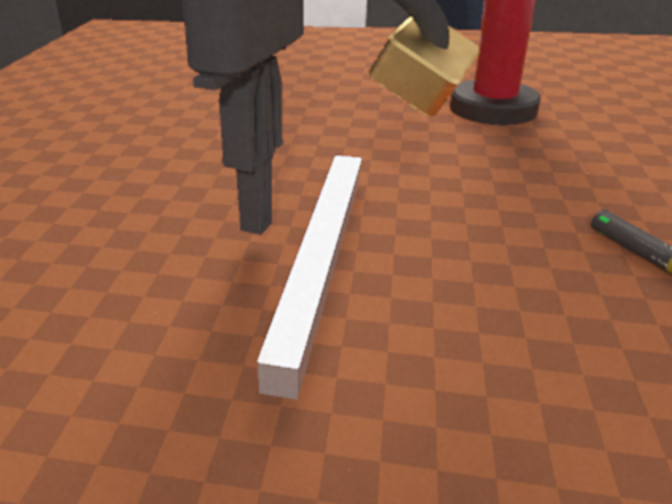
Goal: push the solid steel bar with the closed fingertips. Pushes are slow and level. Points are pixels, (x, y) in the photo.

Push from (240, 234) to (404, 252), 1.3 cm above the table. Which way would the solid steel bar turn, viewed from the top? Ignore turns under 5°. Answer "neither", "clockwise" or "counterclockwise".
clockwise
